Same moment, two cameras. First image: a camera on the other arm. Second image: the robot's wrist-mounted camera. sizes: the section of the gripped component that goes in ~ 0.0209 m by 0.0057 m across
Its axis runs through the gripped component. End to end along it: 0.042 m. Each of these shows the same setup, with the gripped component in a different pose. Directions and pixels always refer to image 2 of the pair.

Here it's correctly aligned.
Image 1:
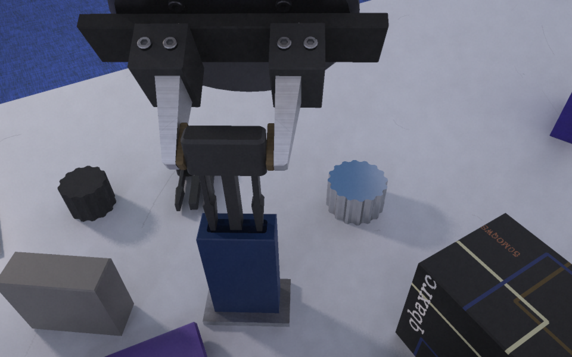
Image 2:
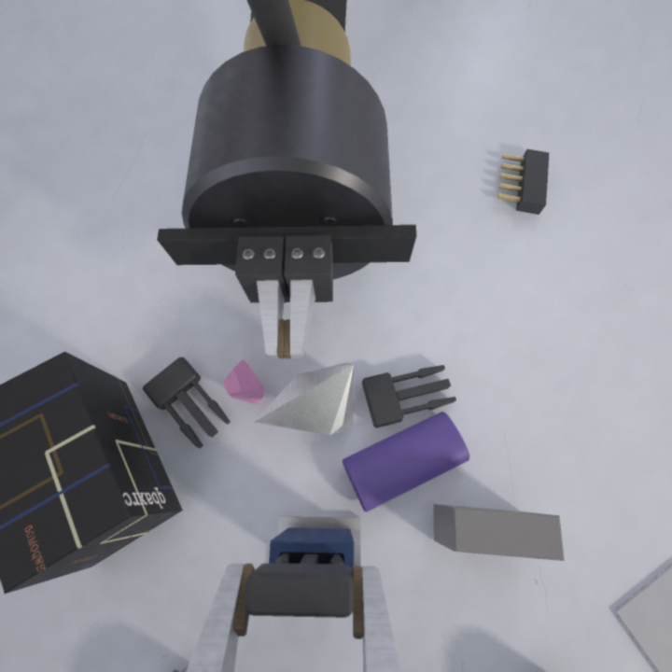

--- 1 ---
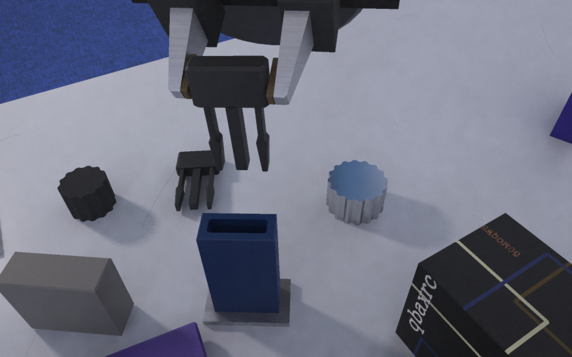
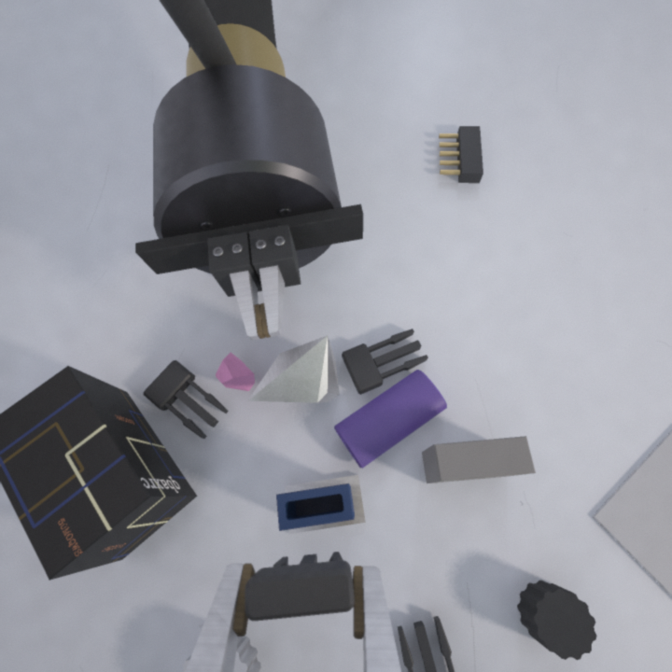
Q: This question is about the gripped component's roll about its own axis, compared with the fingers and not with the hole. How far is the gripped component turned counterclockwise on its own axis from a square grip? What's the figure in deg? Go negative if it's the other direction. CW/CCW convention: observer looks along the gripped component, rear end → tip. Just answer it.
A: 5.9
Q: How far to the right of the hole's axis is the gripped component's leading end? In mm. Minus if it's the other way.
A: 1
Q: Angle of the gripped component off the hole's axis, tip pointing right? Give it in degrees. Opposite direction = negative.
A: -2.2
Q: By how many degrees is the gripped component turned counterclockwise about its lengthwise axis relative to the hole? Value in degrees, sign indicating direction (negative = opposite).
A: -3.2
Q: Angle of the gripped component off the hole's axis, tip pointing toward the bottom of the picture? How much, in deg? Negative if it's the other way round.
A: -0.5
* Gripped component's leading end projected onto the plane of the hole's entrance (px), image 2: [315, 557]
